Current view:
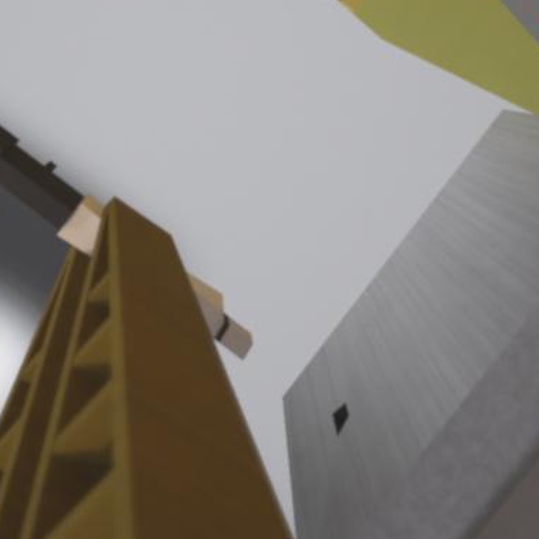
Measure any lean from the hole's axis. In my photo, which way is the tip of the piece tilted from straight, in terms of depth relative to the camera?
Away from the camera
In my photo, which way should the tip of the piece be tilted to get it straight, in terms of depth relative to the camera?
Toward the camera
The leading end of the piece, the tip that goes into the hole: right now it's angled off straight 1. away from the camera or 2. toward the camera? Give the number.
1
